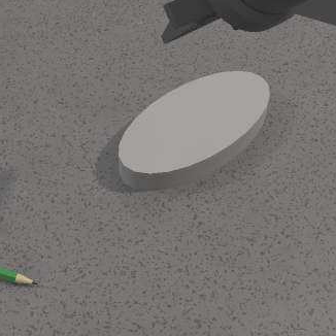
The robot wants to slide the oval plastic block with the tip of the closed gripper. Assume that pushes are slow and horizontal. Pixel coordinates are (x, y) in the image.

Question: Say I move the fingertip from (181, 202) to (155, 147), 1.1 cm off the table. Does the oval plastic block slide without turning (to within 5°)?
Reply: No.
